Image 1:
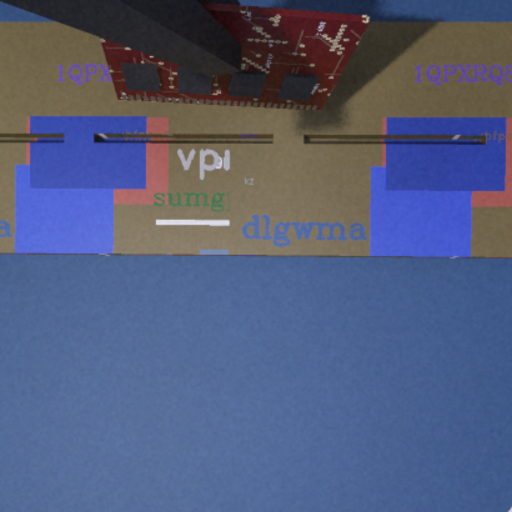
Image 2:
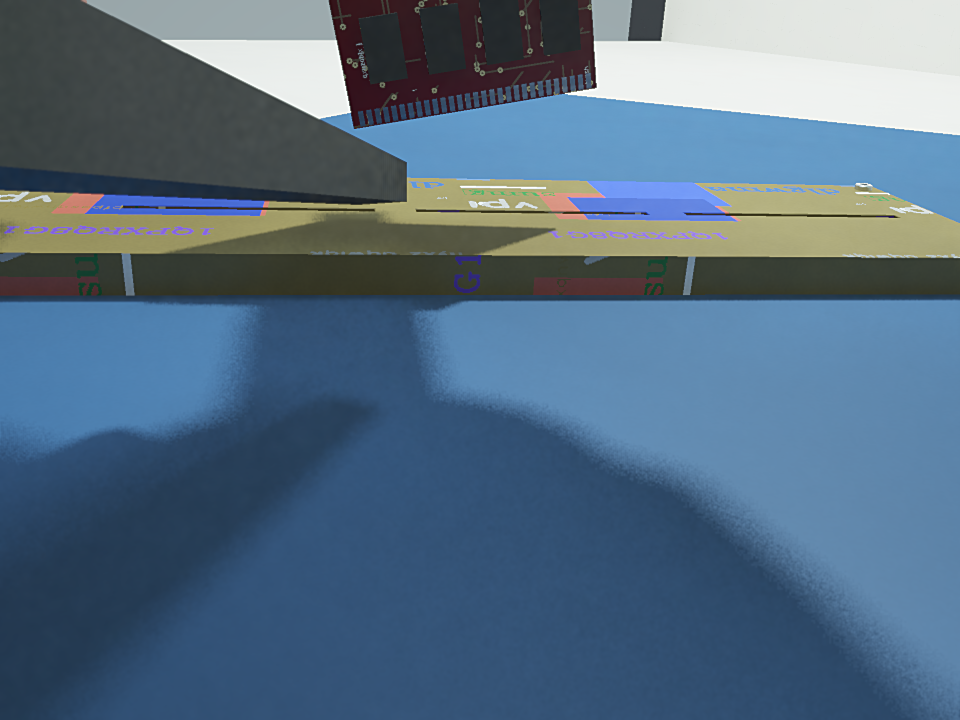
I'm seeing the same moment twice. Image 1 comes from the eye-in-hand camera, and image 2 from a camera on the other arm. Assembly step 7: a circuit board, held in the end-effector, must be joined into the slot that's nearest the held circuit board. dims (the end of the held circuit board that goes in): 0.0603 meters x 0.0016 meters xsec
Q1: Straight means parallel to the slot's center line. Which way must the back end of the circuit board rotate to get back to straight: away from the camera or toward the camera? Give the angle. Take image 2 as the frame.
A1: Away from the camera, 7°
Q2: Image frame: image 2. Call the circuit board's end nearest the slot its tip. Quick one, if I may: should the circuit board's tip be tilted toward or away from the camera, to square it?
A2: Toward
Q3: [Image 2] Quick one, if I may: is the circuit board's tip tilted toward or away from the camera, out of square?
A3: Away
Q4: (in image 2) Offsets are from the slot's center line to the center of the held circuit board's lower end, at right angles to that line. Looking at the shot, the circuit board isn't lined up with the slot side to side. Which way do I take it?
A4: Right
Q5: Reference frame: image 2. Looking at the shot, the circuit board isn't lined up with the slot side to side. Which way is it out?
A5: Left
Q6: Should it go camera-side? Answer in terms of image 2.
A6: No.
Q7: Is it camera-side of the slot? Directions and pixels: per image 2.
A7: Yes.
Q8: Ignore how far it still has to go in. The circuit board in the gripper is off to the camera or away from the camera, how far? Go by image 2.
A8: To the camera, 7 mm.
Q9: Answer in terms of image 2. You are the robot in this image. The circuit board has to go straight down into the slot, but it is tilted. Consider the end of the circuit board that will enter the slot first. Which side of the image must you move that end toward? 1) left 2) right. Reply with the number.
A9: 1
